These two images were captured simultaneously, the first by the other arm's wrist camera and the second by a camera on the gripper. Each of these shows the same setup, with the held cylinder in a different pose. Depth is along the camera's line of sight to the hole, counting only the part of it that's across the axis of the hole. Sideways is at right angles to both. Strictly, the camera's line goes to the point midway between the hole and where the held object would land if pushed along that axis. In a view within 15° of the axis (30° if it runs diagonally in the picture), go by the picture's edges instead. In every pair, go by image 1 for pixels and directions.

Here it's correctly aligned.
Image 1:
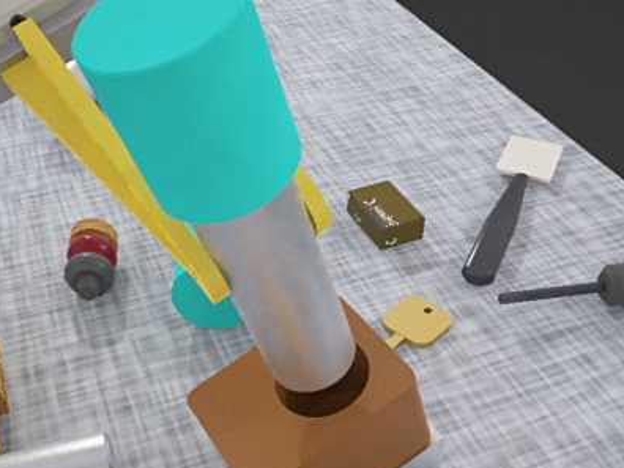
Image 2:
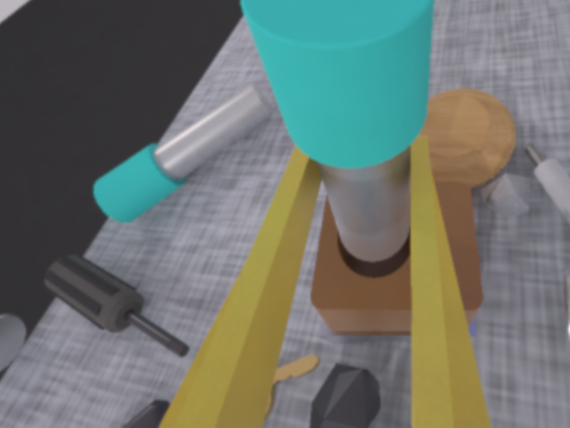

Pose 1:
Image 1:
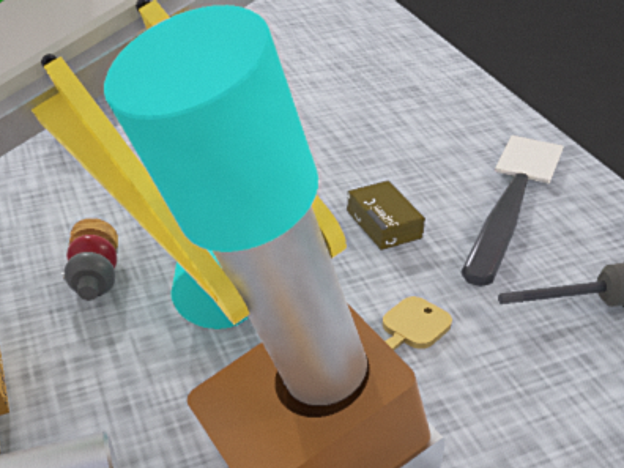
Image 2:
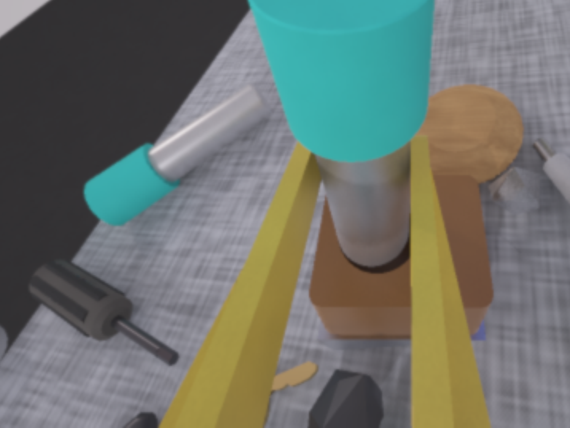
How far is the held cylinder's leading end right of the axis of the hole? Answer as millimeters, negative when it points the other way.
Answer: 2.0
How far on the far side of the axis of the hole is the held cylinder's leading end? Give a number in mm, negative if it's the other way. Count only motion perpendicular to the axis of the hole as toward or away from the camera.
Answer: 0.7

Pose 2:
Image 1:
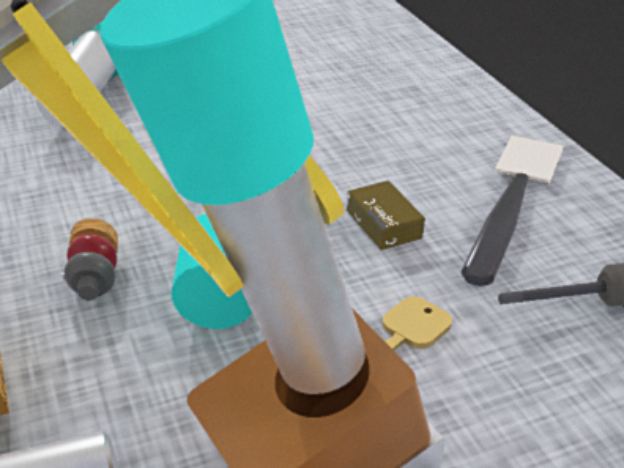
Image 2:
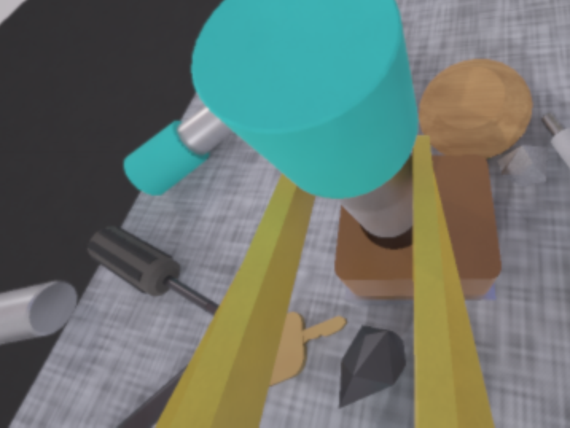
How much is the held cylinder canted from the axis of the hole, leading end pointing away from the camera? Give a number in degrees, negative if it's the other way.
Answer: -5.9
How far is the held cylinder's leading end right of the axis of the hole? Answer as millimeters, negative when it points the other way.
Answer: 2.3

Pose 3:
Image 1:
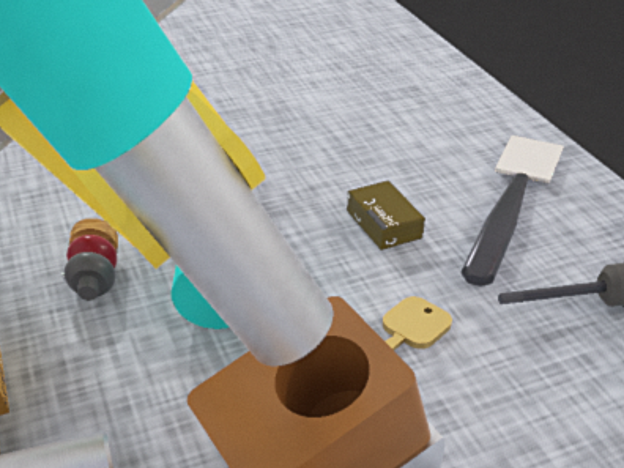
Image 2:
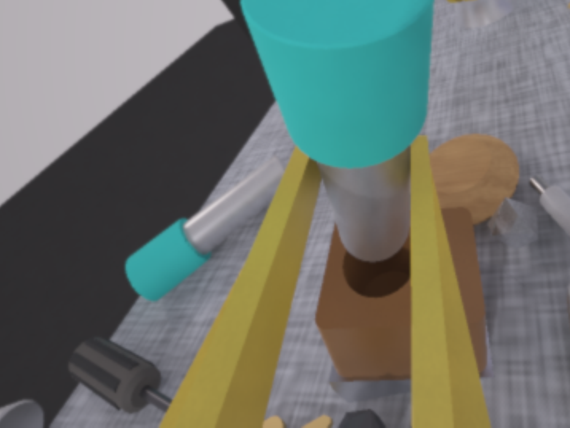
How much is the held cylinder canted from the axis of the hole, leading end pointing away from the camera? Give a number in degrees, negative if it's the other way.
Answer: -13.7
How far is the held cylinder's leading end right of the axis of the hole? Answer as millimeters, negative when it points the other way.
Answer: -2.1
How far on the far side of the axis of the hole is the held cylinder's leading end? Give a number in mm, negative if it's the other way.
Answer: 0.8
